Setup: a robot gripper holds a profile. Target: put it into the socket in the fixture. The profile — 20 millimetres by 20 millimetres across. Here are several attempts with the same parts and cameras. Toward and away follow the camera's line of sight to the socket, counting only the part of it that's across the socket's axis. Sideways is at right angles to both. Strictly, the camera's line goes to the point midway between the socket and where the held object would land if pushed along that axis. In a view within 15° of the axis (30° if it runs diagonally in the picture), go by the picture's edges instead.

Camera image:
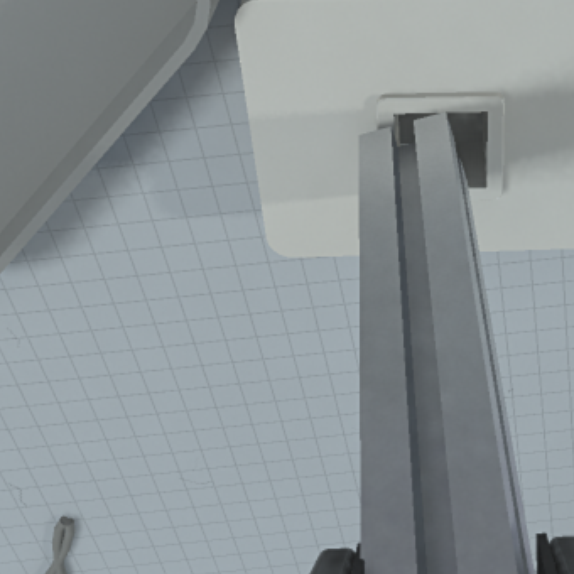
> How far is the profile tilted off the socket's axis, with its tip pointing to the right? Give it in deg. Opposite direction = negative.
-4

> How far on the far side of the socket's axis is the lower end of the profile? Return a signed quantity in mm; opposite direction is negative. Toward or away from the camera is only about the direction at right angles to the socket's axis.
0.7

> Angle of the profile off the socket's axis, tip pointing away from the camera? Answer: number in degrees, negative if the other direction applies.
1

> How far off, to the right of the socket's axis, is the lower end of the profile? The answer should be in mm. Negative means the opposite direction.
-6.2

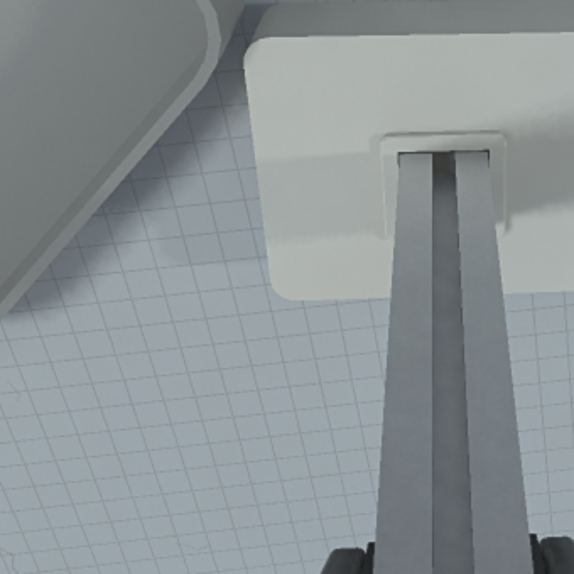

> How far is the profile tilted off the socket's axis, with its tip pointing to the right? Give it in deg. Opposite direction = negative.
0

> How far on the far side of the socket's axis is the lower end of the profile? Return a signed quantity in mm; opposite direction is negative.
0.0

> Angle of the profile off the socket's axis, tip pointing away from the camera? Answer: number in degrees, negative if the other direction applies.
0

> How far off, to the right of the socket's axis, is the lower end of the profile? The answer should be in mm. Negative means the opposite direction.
0.0

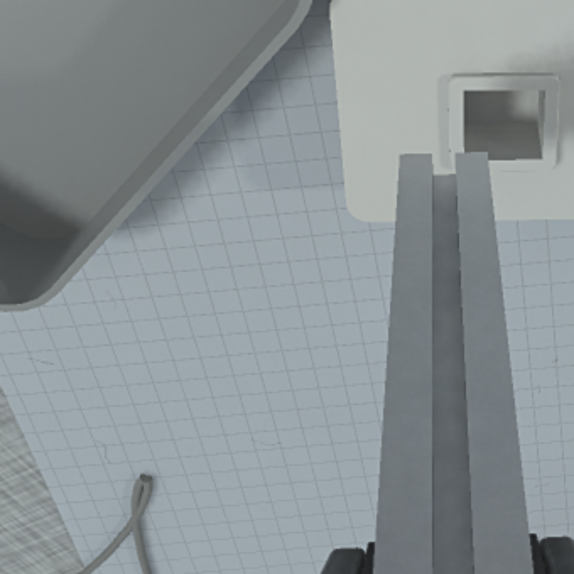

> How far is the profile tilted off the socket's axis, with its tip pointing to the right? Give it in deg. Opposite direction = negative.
-2

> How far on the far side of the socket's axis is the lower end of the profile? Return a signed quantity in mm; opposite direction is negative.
-0.4

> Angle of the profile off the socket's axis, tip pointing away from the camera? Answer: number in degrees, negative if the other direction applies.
3

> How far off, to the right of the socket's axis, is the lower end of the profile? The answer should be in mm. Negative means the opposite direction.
-15.0

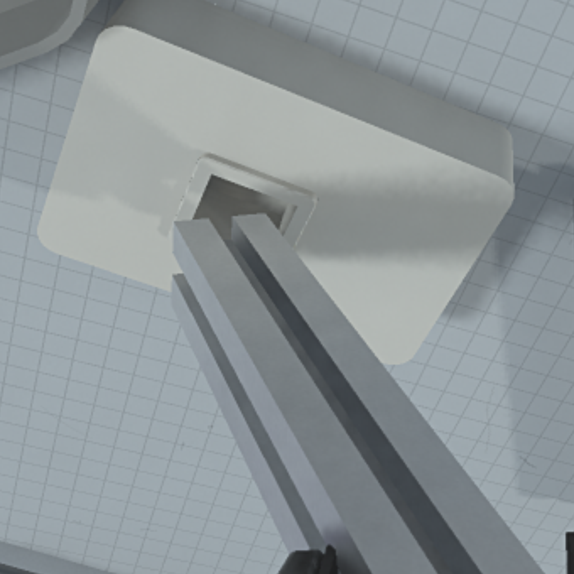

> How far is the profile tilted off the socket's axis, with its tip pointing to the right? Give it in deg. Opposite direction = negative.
-22

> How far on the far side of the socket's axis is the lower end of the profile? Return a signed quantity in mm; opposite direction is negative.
-1.0

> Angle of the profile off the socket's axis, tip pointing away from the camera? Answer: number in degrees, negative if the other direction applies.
23

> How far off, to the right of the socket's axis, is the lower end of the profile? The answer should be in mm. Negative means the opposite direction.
-1.9

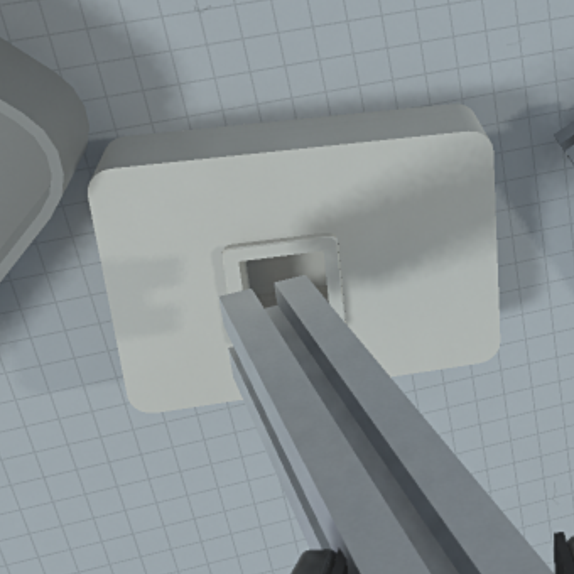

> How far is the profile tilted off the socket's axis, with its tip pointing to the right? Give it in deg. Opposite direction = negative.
-12

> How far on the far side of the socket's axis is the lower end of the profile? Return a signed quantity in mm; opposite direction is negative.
-3.9

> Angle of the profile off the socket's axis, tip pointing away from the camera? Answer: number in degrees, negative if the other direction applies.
11

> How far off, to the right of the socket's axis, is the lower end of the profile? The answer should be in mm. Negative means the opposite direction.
-3.9

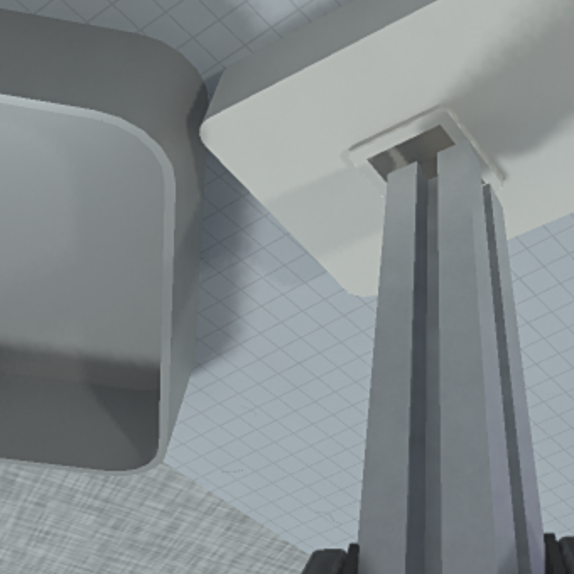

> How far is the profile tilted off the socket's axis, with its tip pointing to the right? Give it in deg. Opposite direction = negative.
-3

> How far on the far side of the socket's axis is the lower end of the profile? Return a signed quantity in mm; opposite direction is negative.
-3.4

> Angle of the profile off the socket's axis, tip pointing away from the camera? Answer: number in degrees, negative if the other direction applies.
11

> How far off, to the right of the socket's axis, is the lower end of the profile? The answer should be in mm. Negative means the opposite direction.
5.0

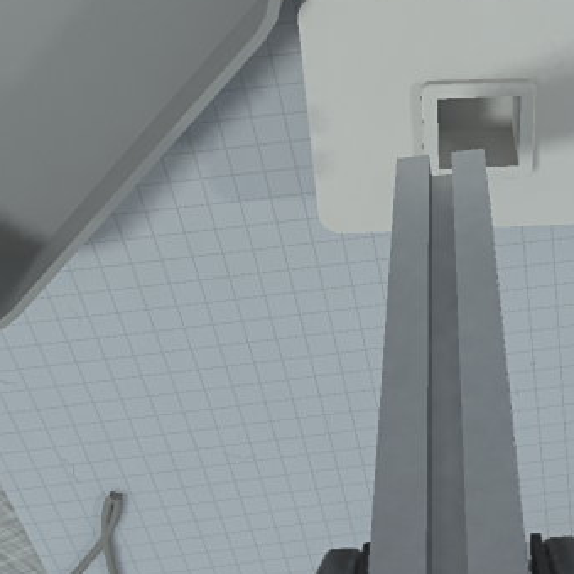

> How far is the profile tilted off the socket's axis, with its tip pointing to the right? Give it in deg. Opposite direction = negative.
1

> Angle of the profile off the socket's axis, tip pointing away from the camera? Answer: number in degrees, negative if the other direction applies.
4

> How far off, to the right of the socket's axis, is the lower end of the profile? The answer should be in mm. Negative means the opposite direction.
-9.4

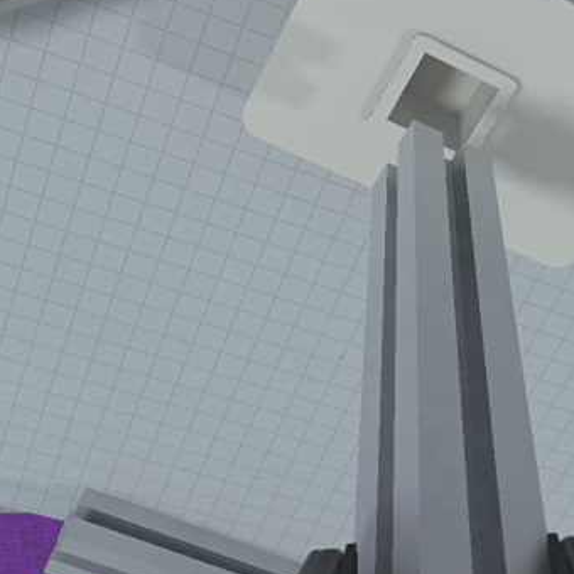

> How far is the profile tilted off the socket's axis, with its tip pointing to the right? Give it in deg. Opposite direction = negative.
-2

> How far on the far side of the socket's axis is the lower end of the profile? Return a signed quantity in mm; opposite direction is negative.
4.5

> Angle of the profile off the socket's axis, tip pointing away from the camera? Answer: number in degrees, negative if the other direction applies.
-2

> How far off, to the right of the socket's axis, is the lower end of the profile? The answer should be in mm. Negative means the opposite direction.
-2.5
